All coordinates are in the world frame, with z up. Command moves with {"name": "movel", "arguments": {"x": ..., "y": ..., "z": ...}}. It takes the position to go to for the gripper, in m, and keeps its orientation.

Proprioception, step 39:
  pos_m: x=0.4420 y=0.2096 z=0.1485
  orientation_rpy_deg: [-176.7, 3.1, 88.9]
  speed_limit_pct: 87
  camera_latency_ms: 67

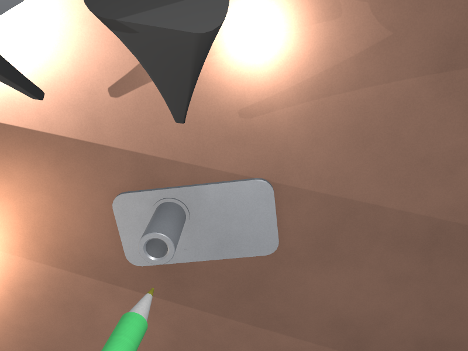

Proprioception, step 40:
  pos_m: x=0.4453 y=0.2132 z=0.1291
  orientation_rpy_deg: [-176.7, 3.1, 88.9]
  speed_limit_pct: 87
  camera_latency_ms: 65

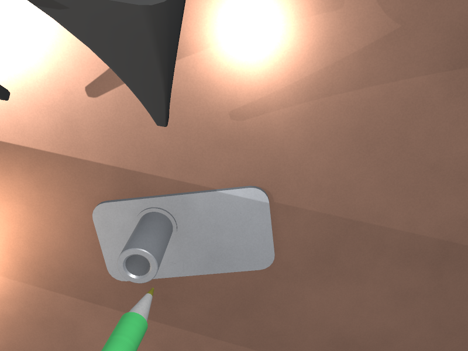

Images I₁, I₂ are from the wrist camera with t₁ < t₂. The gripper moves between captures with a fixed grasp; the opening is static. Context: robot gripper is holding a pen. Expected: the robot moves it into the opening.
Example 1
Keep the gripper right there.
{"name": "movel", "arguments": {"x": 0.4453, "y": 0.2132, "z": 0.1291}}
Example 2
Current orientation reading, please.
[-176.7, 3.1, 88.9]
